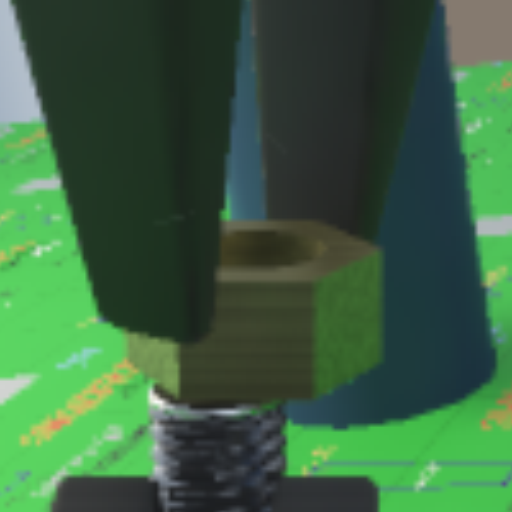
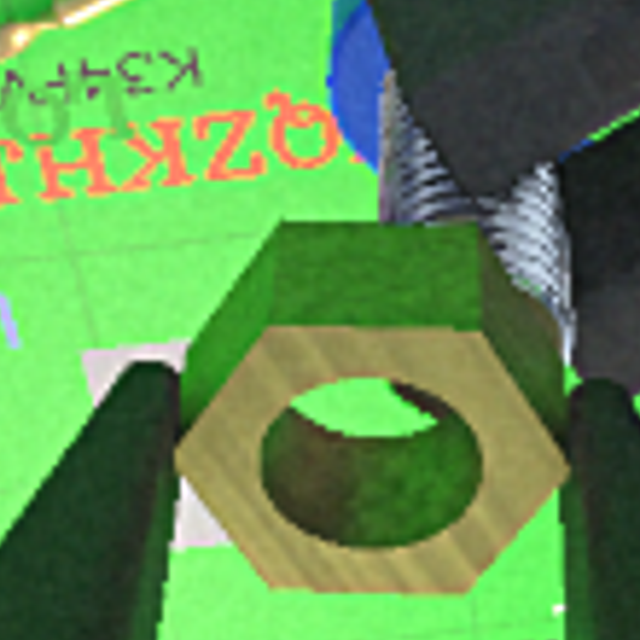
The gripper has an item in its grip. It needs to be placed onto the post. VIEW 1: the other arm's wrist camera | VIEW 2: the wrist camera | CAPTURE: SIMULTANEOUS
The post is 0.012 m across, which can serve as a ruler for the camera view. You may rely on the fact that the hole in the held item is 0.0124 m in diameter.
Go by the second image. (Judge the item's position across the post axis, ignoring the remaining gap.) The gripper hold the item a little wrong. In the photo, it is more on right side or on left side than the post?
Left side

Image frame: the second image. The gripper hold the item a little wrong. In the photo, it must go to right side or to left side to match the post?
Right side
